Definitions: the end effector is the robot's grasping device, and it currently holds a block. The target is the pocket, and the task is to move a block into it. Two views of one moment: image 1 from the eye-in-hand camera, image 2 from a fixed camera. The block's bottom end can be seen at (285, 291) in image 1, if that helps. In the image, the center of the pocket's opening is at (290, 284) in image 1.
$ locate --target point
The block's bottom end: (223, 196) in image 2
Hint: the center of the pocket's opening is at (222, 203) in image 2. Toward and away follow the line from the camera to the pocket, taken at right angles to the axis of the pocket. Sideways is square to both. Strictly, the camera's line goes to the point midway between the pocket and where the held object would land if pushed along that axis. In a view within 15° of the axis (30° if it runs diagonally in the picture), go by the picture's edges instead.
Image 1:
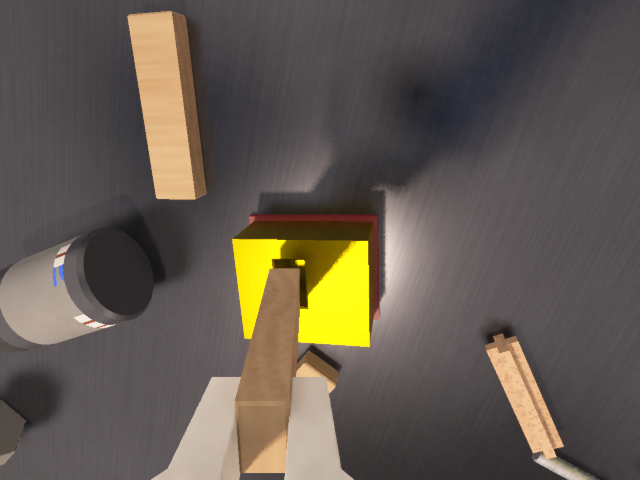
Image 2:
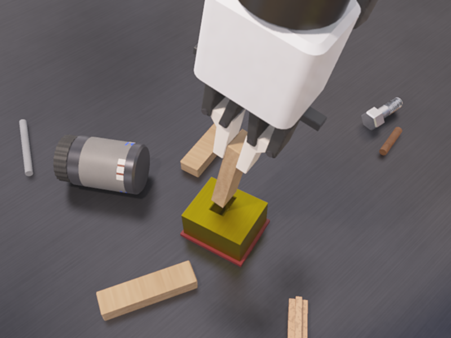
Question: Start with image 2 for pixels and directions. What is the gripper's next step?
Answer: Swing the block's rear end 10 degrees left and 6 degrees farther from the camera, pivoting on its leading end. Turn it 3 degrees counterclockwise, as seen from its rear end. Shift the block 0.9 mm left and 0.8 mm closer to the camera. Then guide it straight in.
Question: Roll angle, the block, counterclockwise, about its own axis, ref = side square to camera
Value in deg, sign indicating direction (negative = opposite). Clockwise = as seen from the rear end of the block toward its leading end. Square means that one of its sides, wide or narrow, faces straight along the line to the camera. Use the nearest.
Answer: -19
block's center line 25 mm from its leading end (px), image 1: (280, 322)
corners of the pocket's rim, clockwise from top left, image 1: (273, 260), (303, 260), (306, 307), (277, 306)
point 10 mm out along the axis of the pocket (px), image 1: (283, 294)
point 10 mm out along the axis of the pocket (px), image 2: (222, 196)
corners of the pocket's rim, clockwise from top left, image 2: (222, 191), (235, 197), (222, 215), (209, 209)
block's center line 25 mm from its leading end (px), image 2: (228, 180)
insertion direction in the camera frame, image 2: [0.02, 0.63, 0.77]
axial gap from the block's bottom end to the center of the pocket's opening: 9.2 mm
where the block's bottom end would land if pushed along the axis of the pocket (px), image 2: (223, 202)
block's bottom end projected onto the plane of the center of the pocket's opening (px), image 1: (290, 281)
